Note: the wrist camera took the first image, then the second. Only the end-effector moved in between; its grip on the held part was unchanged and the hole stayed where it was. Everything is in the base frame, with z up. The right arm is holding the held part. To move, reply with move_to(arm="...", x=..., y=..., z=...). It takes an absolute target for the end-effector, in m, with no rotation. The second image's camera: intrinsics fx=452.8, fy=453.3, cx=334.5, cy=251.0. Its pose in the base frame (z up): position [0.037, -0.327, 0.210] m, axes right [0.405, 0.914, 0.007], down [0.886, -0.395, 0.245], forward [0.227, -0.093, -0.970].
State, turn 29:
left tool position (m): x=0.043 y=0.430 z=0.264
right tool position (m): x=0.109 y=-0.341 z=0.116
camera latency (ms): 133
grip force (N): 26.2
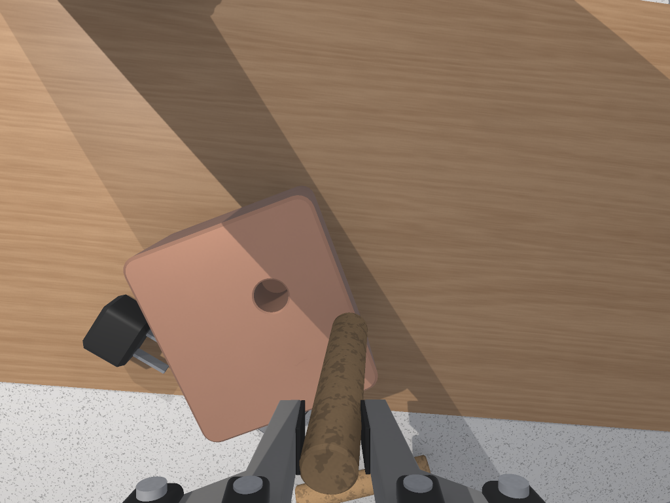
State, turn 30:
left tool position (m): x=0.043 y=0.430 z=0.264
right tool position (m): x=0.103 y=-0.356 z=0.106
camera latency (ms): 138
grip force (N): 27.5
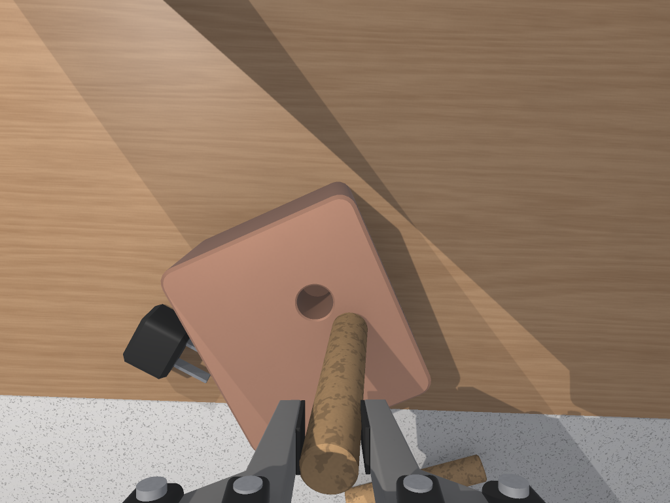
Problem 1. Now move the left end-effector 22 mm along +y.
move_to(arm="left", x=0.043, y=0.452, z=0.264)
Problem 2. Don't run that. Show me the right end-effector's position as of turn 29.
x=0.109 y=-0.341 z=0.116
